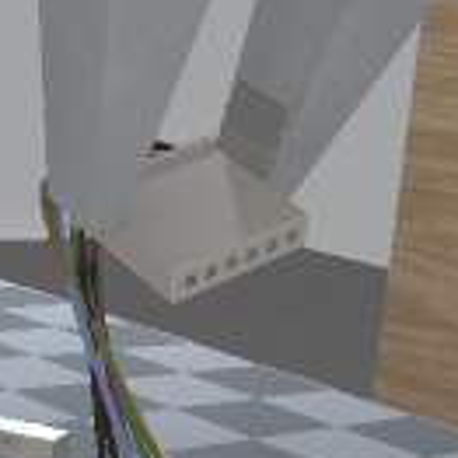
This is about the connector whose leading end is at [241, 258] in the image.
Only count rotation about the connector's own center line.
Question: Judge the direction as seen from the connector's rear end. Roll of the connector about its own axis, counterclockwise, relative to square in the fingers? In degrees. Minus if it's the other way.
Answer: -22

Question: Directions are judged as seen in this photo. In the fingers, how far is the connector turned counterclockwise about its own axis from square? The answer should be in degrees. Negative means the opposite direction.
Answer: 22

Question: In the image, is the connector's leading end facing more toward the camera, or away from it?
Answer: Toward

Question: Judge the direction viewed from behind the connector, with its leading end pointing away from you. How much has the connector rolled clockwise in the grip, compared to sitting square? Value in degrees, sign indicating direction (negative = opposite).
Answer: 22

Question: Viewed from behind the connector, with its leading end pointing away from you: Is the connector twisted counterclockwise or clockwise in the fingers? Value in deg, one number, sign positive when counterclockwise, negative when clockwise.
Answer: -22
